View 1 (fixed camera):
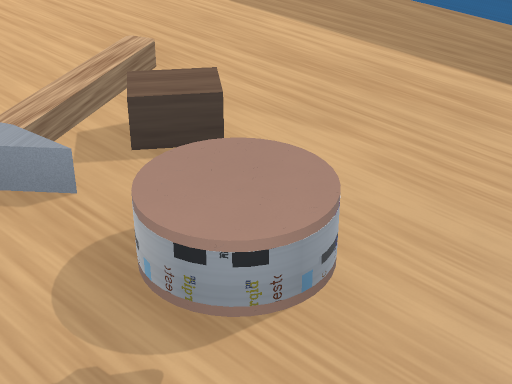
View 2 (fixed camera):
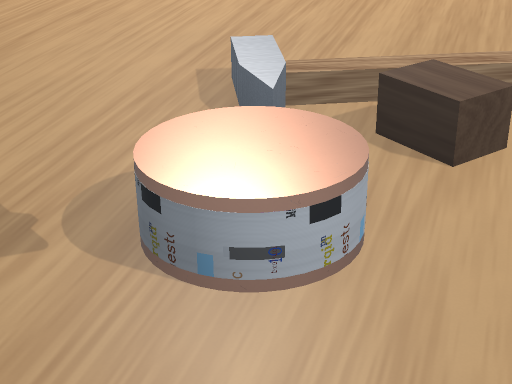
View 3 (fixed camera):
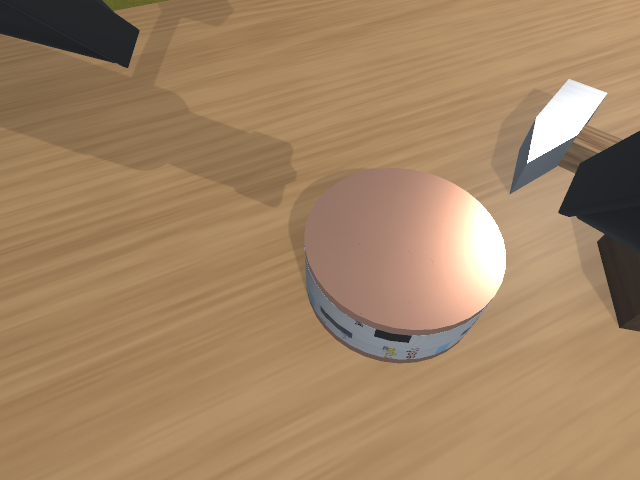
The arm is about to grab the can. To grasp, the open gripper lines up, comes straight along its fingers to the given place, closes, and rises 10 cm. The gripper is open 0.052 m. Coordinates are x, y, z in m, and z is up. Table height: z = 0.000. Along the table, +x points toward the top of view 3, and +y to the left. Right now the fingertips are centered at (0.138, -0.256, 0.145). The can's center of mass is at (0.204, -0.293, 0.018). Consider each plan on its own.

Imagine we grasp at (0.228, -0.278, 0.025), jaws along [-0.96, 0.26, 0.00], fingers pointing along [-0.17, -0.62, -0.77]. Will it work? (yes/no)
no

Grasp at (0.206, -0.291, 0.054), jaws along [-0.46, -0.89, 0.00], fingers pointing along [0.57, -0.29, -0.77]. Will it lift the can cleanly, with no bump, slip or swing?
No

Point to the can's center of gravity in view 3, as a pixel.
(396, 259)

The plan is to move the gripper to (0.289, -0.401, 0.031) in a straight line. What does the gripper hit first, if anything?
Nothing

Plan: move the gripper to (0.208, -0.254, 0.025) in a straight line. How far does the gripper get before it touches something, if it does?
About 0.127 m

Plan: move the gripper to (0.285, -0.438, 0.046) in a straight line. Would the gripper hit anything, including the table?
No
